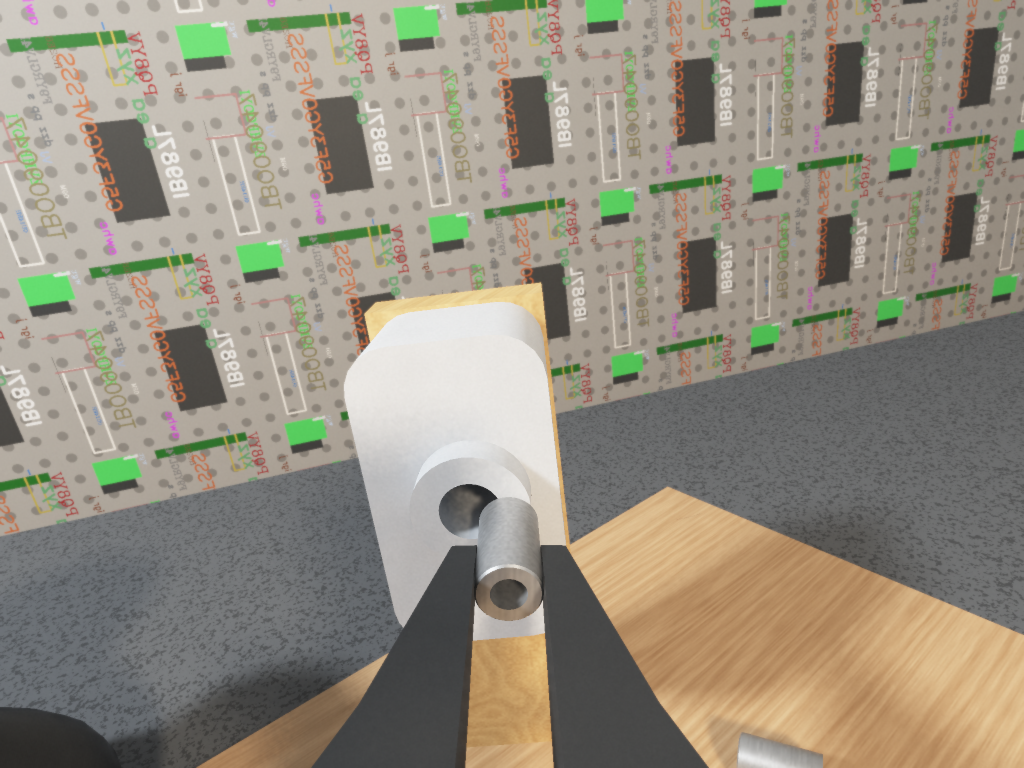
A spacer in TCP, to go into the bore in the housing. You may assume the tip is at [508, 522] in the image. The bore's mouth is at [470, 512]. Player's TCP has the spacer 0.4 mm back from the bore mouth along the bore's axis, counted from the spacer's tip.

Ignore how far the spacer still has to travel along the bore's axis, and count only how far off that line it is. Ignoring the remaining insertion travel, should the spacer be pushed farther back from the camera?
No.
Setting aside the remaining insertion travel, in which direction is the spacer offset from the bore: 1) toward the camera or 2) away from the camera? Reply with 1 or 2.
2
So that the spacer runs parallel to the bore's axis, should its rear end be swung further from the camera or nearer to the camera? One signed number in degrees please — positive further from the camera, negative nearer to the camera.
-1
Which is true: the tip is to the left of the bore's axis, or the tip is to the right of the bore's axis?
Right
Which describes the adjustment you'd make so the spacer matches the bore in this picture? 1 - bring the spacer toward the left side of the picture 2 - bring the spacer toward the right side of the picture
1
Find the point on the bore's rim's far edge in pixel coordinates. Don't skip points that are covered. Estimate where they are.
[468, 538]
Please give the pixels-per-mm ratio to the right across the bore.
4.7
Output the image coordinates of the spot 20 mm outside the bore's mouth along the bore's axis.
[461, 570]
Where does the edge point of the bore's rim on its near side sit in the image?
[472, 484]
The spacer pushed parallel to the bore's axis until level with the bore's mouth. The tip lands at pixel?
[508, 521]
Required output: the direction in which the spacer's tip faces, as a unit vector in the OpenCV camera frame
[-0.01, -0.36, 0.93]
